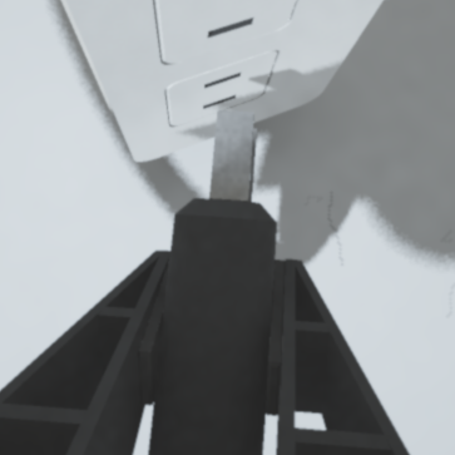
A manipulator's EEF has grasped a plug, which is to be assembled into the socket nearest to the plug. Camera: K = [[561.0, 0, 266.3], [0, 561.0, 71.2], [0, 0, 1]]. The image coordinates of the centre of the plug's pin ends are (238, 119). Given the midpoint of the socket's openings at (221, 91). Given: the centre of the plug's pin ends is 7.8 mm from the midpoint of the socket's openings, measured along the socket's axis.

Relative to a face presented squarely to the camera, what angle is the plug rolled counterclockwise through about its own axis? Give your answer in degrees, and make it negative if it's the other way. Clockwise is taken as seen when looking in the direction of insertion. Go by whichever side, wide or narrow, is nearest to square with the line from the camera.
5
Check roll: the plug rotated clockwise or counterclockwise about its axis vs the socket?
Counterclockwise
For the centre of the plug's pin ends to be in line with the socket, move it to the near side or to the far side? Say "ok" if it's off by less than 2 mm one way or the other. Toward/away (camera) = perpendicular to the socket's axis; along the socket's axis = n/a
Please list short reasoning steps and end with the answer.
Tip at (238, 119), socket at (221, 91)
Gap along the axis ≈ 7.8 mm
Pushed straight in, it lands at (223, 81)
Its miss has a component of 8.4 px to the near side
Scale that way ≈ 1.57 px/mm
Offset = 8.4 / 1.57 = 5.4 mm
Answer: Far side
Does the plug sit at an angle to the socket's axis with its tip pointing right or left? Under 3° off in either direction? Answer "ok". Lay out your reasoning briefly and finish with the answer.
Tip at (238, 119)
50 mm back along its center line: (212, 433)
If it were straight, that would be at (356, 409)
The difference has a component of 143.6 px left
At about 6.51 px/mm, that's 143.6 / 6.51 = 22.1 mm
Its rear end leans asin(22.1 / 50) = 26° that way, so its tip points right
Answer: Right
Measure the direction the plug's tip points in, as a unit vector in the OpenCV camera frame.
[0.07, -0.96, 0.29]
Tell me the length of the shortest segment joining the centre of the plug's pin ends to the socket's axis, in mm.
5.5
